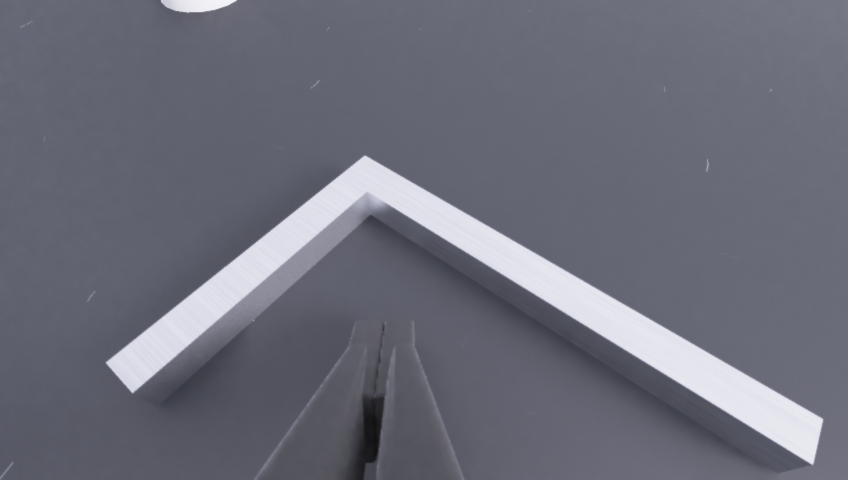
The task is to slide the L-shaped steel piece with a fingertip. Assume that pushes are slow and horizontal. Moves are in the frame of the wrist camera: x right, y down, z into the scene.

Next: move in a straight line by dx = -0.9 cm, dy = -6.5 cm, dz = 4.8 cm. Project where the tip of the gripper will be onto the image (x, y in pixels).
(374, 166)

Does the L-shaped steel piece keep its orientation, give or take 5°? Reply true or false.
false
